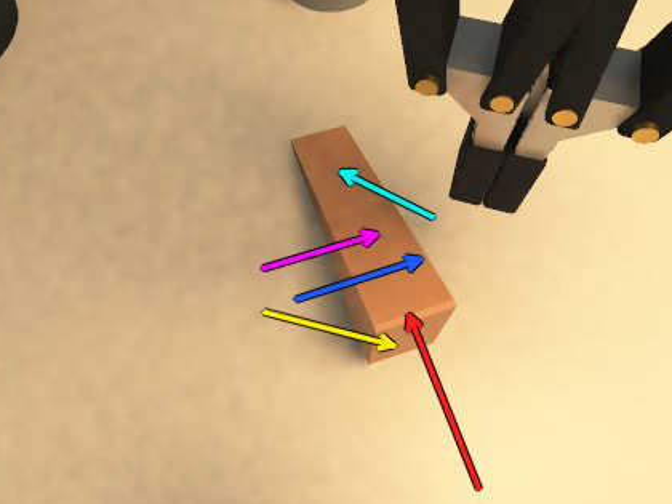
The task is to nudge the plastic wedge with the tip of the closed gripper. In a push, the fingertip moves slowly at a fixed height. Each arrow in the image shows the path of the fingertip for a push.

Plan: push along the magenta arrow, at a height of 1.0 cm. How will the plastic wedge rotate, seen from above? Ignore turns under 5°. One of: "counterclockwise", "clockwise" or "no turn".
clockwise
